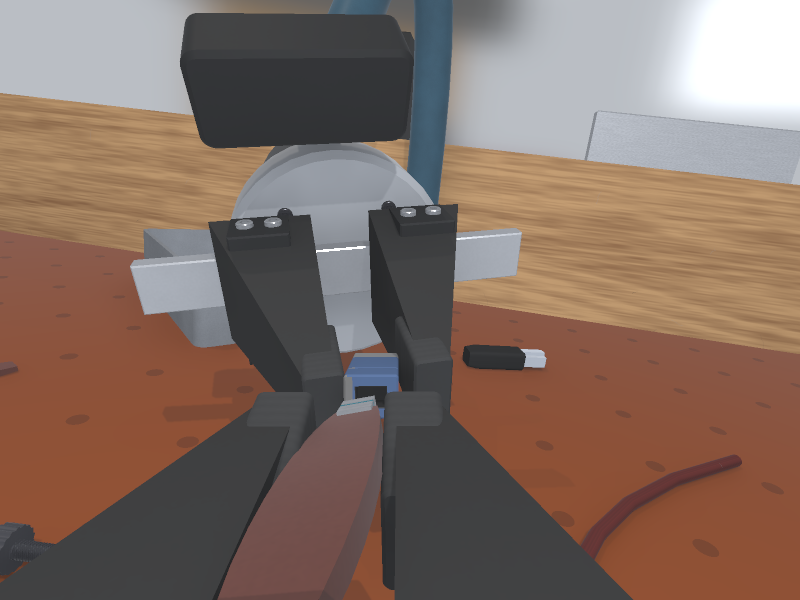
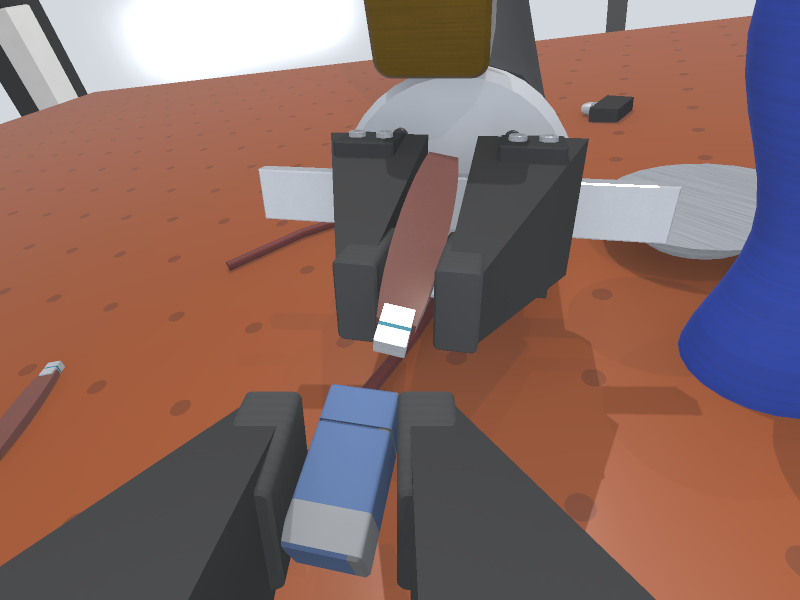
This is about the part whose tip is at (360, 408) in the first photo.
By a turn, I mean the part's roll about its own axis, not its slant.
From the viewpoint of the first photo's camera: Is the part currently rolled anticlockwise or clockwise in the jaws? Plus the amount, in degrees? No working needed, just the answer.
anticlockwise, 10 degrees
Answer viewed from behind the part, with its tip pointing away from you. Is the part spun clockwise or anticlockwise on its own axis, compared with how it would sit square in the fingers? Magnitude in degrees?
anticlockwise, 10 degrees
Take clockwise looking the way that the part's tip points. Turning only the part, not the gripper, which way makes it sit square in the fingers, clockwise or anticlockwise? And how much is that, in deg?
clockwise, 10 degrees
